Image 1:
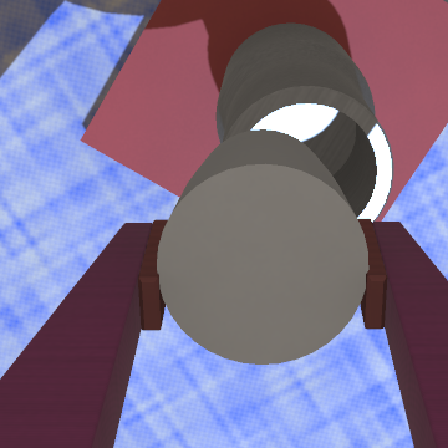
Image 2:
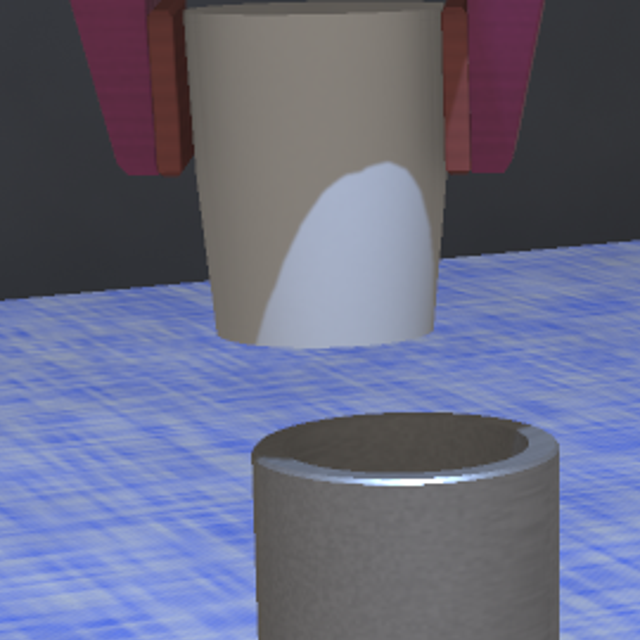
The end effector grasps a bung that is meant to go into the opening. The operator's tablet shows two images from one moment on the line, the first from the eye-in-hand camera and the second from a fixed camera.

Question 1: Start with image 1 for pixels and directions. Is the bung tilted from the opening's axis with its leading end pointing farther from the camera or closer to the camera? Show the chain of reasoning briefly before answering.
If it were straight, the bung would be seen about 18° from end-on
It's seen about 16° from end-on
Its rear end leans 18 - 16 = 2° closer to the camera, so its leading end points farther from the camera
So: Farther
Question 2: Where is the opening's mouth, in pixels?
(306, 172)
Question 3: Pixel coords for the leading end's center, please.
(262, 194)
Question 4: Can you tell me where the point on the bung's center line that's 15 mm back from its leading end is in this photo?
(262, 226)
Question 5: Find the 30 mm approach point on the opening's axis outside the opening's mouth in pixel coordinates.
(319, 237)
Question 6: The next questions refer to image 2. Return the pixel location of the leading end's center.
(325, 330)
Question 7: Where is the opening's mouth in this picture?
(405, 444)
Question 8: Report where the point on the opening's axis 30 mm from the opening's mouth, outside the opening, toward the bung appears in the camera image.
(399, 127)
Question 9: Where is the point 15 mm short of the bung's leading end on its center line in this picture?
(321, 170)
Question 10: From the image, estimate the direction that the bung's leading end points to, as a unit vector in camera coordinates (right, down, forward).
[0.02, 0.97, 0.26]
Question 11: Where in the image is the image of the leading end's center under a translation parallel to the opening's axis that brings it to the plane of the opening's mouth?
(328, 444)
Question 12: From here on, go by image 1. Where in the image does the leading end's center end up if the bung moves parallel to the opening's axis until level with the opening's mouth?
(262, 174)
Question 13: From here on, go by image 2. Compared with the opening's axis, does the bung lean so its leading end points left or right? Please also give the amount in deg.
0°
